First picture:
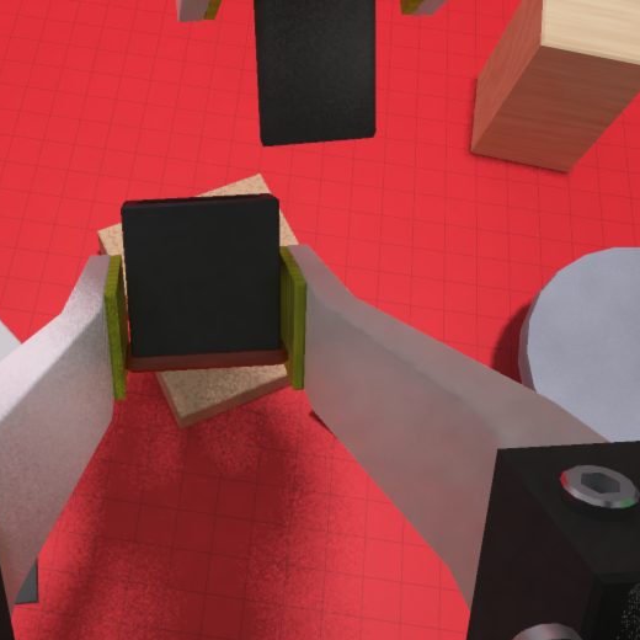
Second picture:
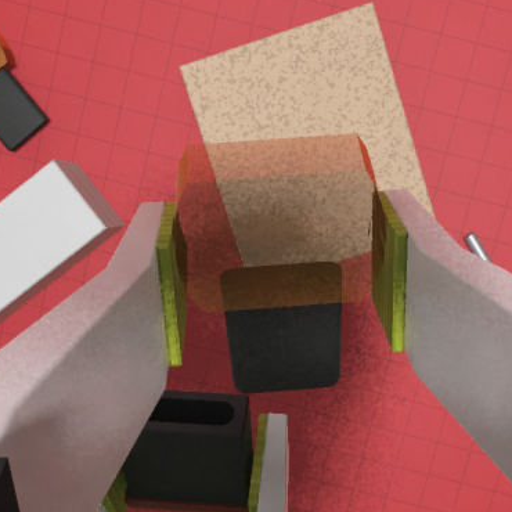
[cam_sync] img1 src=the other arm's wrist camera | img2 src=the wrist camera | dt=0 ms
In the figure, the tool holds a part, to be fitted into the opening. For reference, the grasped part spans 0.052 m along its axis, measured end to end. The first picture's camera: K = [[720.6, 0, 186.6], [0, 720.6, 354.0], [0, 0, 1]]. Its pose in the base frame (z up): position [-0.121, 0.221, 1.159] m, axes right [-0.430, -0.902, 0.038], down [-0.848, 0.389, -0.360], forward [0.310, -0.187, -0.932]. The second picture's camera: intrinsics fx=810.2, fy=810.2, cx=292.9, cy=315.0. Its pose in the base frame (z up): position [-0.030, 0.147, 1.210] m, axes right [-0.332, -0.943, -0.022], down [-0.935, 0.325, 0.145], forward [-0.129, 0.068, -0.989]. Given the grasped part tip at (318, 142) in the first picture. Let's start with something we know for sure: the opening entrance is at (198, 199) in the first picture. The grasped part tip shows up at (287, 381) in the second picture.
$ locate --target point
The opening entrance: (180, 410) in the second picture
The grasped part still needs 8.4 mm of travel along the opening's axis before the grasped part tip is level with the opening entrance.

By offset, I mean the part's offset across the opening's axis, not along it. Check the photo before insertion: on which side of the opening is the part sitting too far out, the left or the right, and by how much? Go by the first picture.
The right, 21 mm
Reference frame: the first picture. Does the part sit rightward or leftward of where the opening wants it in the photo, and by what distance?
Rightward, 21 mm
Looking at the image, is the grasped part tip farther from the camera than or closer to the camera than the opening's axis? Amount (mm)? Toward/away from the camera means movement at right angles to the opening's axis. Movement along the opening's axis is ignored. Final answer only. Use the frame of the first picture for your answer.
farther, 5 mm
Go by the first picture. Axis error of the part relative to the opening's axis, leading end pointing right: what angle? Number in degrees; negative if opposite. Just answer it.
2
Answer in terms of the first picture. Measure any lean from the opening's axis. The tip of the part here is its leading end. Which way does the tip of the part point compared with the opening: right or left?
Right
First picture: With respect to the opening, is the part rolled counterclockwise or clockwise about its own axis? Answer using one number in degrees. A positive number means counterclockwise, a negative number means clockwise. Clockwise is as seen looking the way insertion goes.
9
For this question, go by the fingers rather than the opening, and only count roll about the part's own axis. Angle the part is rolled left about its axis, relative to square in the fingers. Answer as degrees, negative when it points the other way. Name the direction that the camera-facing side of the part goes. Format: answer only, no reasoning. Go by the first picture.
0
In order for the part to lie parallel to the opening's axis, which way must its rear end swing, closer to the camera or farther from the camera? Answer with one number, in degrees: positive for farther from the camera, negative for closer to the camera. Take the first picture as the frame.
-1
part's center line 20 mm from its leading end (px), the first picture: (315, 15)
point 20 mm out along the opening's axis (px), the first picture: (193, 75)
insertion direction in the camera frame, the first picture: [0.05, 0.95, 0.30]
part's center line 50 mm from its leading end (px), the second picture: (275, 165)
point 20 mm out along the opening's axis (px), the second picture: (169, 345)
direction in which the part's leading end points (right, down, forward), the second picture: [0.03, 0.70, 0.71]
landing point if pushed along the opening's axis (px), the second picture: (287, 407)
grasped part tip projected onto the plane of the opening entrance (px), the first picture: (318, 191)
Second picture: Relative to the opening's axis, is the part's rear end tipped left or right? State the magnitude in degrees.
left, 1°
